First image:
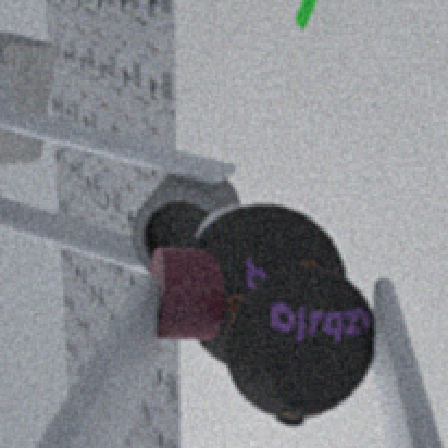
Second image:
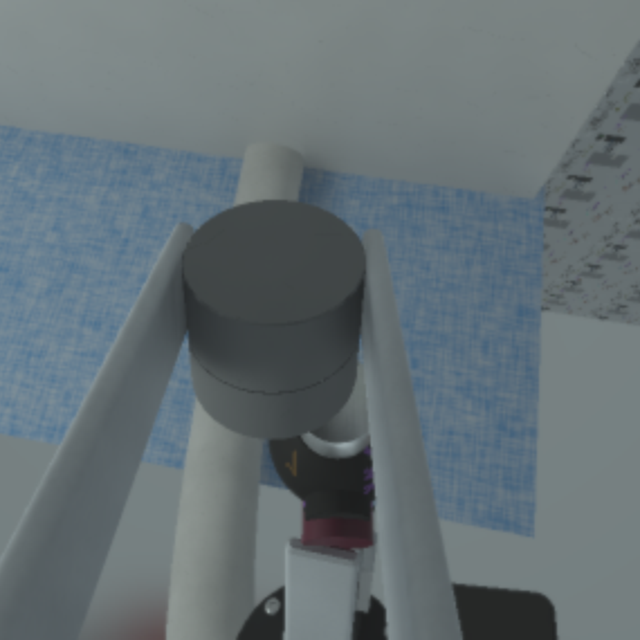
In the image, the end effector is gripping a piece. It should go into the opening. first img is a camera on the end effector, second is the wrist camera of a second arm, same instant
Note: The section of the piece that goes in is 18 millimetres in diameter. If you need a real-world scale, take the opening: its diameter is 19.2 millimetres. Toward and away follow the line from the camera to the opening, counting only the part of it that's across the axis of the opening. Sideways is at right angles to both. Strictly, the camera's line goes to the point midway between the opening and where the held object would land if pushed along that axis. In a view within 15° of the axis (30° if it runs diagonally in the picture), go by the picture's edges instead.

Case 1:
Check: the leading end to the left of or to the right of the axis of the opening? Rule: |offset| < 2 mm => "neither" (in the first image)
Right
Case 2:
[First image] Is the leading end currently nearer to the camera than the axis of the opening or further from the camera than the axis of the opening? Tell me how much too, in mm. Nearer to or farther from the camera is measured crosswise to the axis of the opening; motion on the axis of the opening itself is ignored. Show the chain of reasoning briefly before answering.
The first image: leading end at (234, 242), opening at (182, 238)
The second image: leading end at (337, 397), opening at (274, 366)
Let g be the gap along the axis, d the offset away from the first image's camera, and s the offset to the right in the first image
s ≈ 11.8 mm
In the first image it looks -4.2 mm out along the axis: 0.38 g + 0.92 d - 0.08 s = -4.2
In the second image it looks 6.2 mm out along the axis: 0.64 g + 0.11 d - 0.76 s = 6.2
Solving: g = 26.2 mm, d = -14.3 mm
Final answer: 14.3 mm nearer
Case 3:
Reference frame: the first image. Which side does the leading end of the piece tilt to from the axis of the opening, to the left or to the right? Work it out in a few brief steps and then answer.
Leading end at (234, 242)
50 mm back along its center line: (313, 358)
If it were straight, that would be at (198, 361)
The difference has a component of 106.4 px to the right
At about 6.6 px/mm, that's 106.4 / 6.6 = 16.1 mm
Its back end leans asin(16.1 / 50) = 19° that way, so its leading end points to the left
Final answer: Left
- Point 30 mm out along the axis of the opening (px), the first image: (157, 286)
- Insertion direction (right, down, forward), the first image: [0.00, -0.23, 0.97]
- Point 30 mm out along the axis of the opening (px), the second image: (275, 476)
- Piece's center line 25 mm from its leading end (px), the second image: (337, 433)
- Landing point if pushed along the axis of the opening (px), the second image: (343, 302)
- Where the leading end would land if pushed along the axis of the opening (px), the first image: (244, 207)
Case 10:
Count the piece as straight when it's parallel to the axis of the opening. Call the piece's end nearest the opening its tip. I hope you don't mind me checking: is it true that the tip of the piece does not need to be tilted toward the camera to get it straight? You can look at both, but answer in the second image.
Yes
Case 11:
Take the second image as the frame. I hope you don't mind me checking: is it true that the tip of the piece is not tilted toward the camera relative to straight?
No
